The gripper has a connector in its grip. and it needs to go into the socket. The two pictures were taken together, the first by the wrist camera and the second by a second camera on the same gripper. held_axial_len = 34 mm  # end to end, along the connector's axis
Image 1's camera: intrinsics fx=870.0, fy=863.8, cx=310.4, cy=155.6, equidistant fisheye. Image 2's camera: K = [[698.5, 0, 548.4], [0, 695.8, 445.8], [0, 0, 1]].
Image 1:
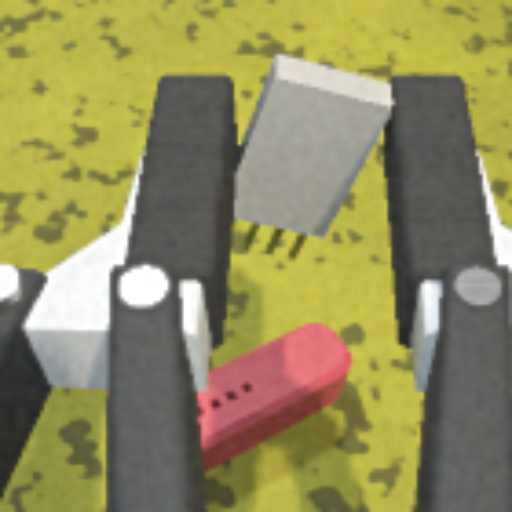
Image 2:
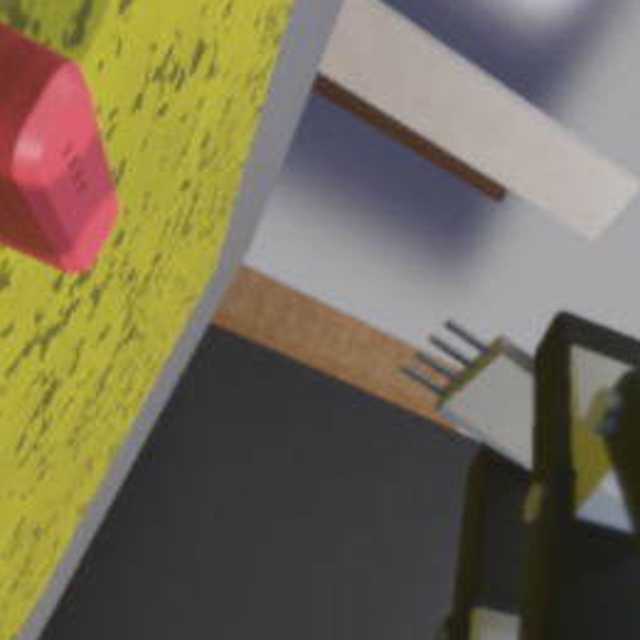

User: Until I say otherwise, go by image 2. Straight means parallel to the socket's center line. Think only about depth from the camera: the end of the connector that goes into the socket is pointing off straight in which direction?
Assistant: Toward the camera
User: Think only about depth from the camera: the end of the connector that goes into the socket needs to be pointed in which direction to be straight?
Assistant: Away from the camera
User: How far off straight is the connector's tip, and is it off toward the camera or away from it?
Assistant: 6°, toward the camera
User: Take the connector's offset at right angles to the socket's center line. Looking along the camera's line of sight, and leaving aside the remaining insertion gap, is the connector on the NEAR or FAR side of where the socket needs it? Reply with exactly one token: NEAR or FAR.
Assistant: FAR
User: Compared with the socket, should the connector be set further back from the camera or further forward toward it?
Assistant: Further forward
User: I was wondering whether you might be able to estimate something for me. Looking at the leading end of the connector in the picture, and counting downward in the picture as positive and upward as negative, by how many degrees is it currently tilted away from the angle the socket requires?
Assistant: -8°
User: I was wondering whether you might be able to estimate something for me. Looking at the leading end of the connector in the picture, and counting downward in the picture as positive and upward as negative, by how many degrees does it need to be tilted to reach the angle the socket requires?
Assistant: +8°
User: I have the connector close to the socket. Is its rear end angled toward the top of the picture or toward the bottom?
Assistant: Bottom
